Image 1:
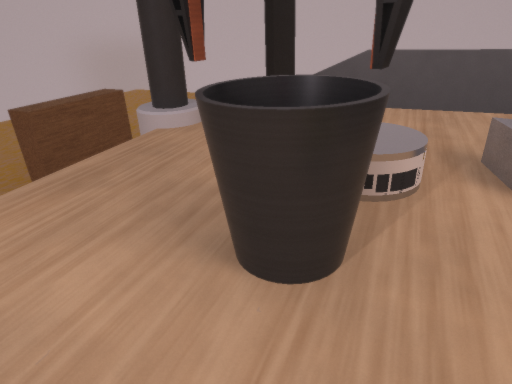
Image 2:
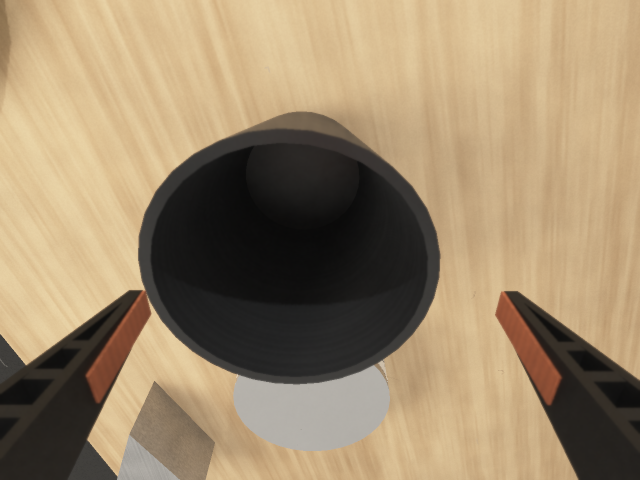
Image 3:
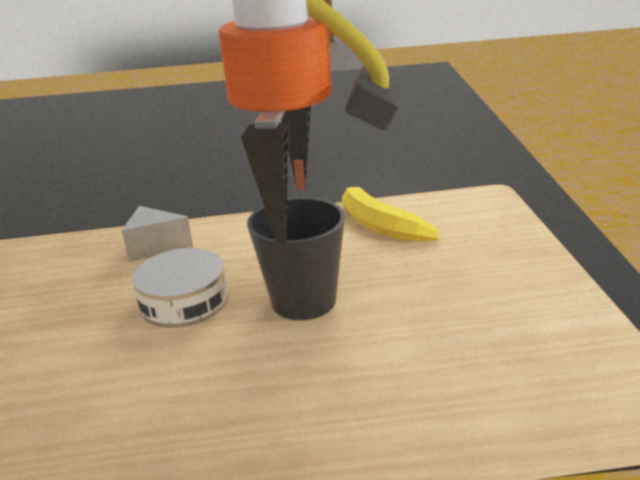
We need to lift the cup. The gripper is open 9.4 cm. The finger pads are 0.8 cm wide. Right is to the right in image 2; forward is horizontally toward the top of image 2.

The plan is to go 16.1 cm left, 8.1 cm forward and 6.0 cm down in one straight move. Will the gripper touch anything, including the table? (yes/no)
yes
